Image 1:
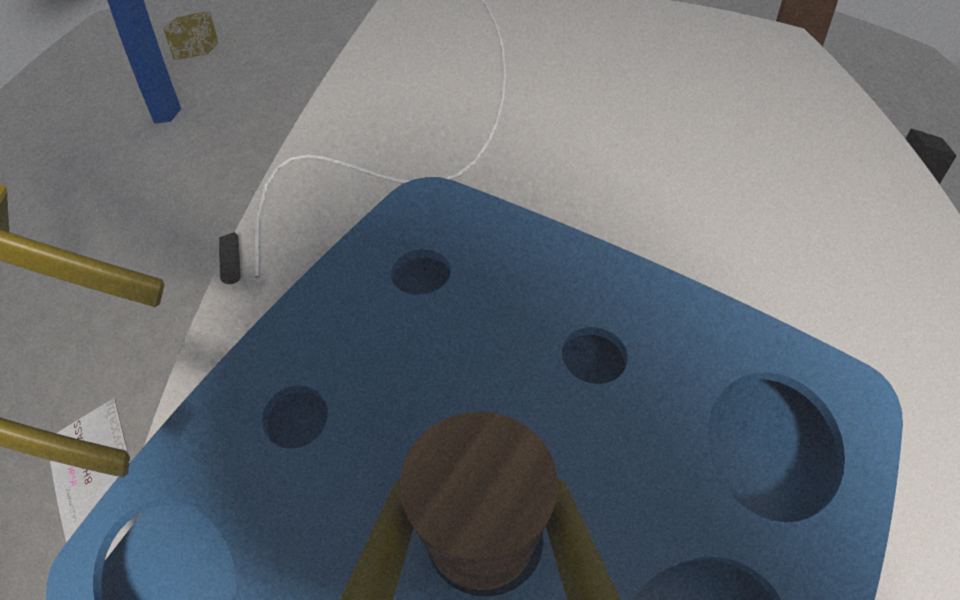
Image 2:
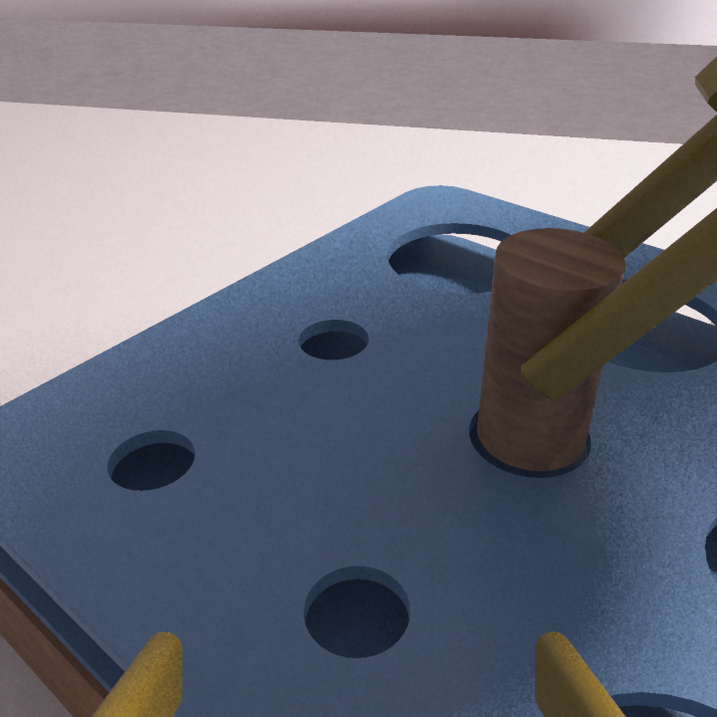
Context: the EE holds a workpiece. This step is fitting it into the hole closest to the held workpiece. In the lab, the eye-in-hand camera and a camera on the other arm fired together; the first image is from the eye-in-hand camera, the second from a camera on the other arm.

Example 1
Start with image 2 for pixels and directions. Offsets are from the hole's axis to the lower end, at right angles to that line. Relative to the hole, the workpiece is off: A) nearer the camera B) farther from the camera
A
